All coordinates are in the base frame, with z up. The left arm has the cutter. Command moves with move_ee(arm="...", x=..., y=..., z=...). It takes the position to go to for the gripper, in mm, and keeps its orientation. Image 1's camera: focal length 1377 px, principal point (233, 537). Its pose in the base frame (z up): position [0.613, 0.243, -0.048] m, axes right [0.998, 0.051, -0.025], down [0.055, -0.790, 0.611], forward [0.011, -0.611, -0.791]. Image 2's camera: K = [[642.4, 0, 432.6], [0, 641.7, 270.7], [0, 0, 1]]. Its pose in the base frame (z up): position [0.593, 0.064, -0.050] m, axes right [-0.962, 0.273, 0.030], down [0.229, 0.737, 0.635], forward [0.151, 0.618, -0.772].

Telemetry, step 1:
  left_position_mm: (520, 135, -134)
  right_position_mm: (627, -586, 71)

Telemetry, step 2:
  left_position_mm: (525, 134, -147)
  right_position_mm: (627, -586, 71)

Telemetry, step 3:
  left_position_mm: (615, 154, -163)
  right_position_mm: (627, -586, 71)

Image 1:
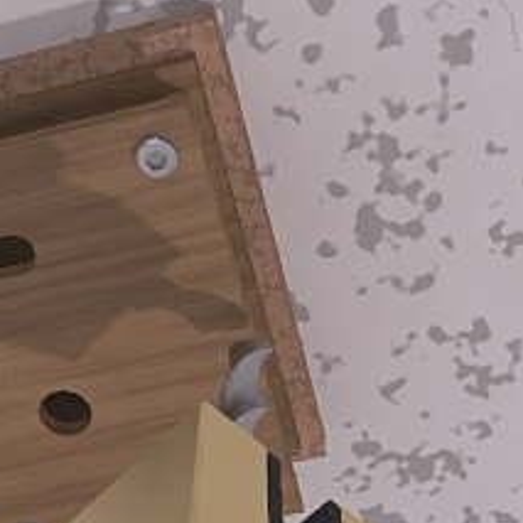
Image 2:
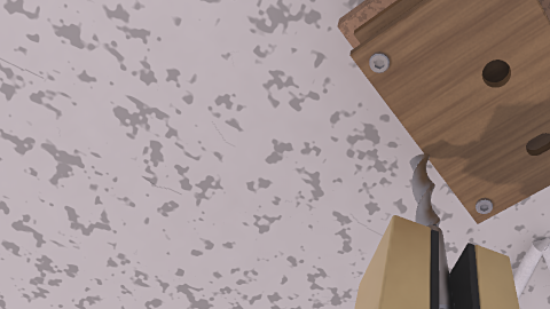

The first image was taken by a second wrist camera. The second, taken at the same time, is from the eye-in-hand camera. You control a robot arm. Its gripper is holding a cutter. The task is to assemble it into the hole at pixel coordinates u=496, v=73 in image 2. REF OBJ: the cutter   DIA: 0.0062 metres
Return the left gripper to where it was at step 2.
move_ee(arm="left", x=525, y=134, z=-147)
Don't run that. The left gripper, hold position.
move_ee(arm="left", x=615, y=154, z=-163)
